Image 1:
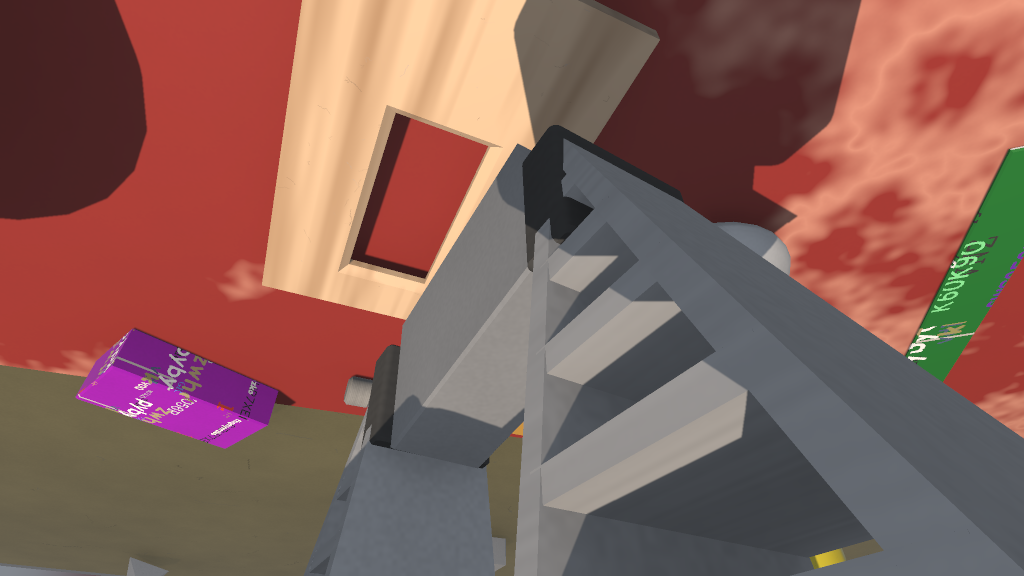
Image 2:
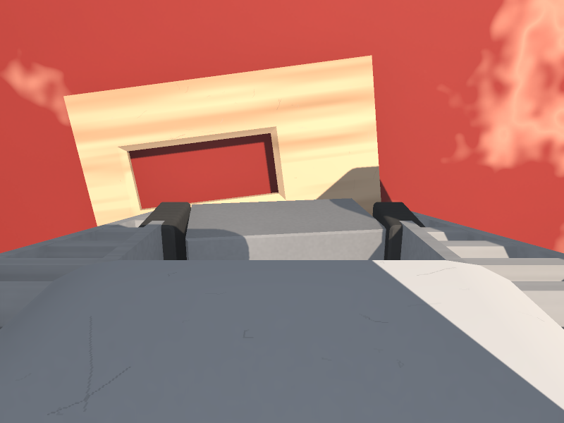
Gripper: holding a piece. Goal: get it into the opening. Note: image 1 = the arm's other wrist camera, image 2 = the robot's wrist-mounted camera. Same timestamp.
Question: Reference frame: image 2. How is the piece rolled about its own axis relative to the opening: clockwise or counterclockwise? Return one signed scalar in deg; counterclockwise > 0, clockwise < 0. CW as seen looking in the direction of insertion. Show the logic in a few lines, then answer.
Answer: Across its leading end, its midline runs from x=195, y=231 to x=348, y=224
Matched to the opening, that would run from x=196, y=241 to x=348, y=215
So it's rolled about 7° clockwise
Answer: -7
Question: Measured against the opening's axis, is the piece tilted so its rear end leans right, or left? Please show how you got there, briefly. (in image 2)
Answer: Leading end at x=273, y=228
20 mm back along its center line: x=285, y=257
If it were straight, that would be at x=271, y=259
The difference has a component of 13.4 px right
At about 4.7 px/mm, that's 13.4 / 4.7 = 2.9 mm
Its rear end leans asin(2.9 / 20) = 8° that way, so its leading end points left
Answer: right
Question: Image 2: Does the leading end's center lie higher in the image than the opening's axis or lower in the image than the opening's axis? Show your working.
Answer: Leading end at x=273, y=228, opening at x=202, y=173
Gap along the axis ≈ 28.2 mm
Pushed straight in, it lands at x=275, y=198
Its miss has a component of 24.8 px down in the image
Scale that way ≈ 3.11 px/mm
Offset = 24.8 / 3.11 = 8.0 mm
Answer: lower
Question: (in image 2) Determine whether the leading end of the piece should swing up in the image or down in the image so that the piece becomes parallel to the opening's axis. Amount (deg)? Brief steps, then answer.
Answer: Leading end at x=273, y=228
20 mm back along its center line: x=285, y=257
If it were straight, that would be at x=271, y=259
The difference has a component of 1.2 px up in the image
At about 4.35 px/mm, that's 1.2 / 4.35 = 0.3 mm
Its rear end leans asin(0.3 / 20) = 1° that way, so its leading end points down in the image
Answer: 1° up
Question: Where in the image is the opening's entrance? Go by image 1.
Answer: x=411, y=216
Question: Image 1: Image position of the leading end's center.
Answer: x=492, y=260
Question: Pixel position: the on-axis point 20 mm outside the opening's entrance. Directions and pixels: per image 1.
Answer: x=401, y=284
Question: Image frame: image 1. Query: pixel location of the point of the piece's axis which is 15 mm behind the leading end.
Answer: x=497, y=324
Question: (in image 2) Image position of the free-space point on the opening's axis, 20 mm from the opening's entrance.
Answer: x=190, y=190
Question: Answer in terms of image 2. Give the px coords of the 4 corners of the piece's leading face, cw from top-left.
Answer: x=193, y=205, x=349, y=199, x=347, y=249, x=196, y=257
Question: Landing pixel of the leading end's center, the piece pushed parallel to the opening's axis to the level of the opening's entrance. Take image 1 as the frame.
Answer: x=493, y=158
